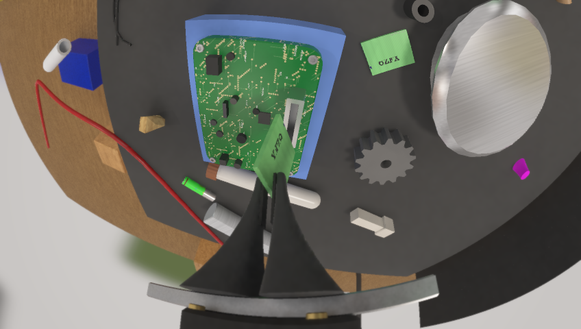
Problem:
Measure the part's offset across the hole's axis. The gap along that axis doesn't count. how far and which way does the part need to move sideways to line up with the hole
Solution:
1.6 mm right

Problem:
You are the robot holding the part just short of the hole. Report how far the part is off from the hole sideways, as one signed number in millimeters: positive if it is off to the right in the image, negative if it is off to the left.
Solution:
-1.6 mm

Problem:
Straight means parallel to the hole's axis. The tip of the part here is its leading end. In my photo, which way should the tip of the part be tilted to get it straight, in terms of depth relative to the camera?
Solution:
Away from the camera

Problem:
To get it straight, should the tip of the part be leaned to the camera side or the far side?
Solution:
Lean it 4° to the far side.

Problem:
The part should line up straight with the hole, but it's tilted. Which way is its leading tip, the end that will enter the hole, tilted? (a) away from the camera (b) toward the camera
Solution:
b

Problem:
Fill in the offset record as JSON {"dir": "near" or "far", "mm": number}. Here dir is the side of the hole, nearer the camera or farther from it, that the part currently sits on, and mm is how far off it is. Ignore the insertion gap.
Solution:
{"dir": "near", "mm": 1.2}

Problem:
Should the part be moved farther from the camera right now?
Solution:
Yes

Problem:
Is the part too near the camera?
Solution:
Yes

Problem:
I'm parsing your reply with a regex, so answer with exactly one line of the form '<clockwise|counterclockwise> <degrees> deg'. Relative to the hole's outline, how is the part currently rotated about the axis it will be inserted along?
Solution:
counterclockwise 25 deg

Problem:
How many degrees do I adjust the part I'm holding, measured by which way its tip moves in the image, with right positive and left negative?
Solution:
-5°

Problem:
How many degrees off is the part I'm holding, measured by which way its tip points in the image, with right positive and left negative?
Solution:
5°
